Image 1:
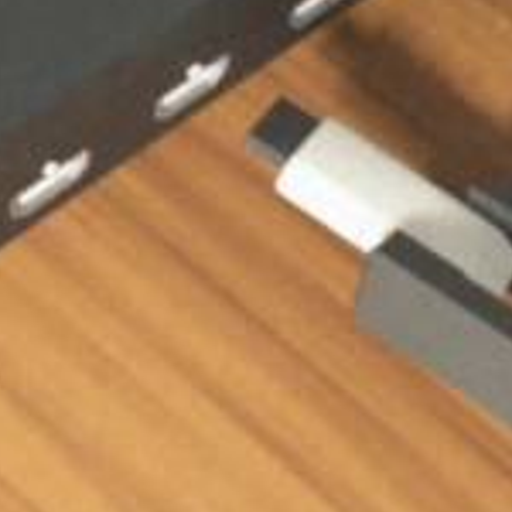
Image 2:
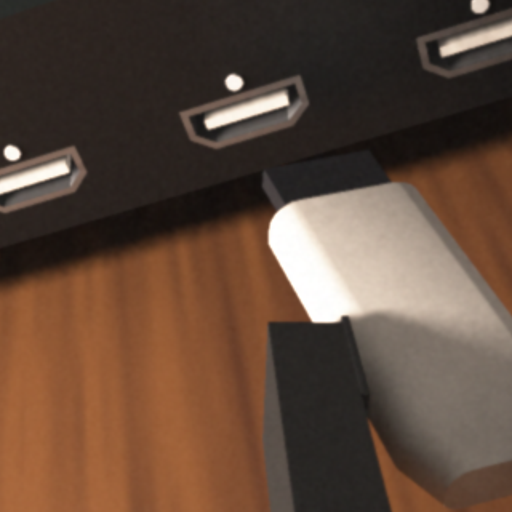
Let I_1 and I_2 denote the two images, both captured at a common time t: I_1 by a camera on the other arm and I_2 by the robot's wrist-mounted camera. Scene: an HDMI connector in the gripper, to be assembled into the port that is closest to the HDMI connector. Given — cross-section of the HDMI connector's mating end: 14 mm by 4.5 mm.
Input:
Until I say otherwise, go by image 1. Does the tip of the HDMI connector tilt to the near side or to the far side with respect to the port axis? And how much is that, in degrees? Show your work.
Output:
If it were straight, the HDMI connector would be seen about 68° from end-on
It's seen about 83° from end-on
Its rear end leans 83 - 68 = 15° to the far side, so its tip points to the near side
So: near side, 15°

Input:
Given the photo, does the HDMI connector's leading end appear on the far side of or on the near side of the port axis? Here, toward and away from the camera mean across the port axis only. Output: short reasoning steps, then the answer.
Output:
Image 1: tip at [259, 121], port at [192, 89]
Image 2: tip at [314, 172], port at [246, 115]
Let g be the gap along the axis, d the offset away from image 1's camera, and s the offset downward in image 1
s ≈ -3.8 mm
In image 1 it looks 12.3 mm out along the axis: 0.92 g + 0.4 d = 12.3
In image 2 it looks 7.9 mm across the axis (right is positive): 0.68 d - 0.74 s = 7.9
Solving: g = 10.1 mm, d = 7.5 mm
So: far side

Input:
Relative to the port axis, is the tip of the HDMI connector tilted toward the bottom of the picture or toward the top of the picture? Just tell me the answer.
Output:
down

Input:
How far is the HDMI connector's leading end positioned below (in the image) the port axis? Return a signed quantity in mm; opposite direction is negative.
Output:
-3.8

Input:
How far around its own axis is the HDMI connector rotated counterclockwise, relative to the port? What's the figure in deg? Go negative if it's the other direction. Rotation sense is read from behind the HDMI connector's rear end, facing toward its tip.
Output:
-20

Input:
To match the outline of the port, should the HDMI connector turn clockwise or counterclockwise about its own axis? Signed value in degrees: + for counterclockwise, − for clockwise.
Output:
20
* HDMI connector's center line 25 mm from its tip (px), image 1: [380, 203]
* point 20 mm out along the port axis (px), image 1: [272, 164]
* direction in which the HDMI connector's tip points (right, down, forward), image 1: [-0.81, -0.57, 0.17]
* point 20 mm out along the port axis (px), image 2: [254, 205]
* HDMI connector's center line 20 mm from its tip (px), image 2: [380, 273]
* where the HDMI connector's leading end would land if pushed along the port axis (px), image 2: [307, 129]
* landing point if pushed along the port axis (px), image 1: [219, 84]

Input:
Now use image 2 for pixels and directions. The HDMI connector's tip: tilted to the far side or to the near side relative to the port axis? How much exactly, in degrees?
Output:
near side, 5°
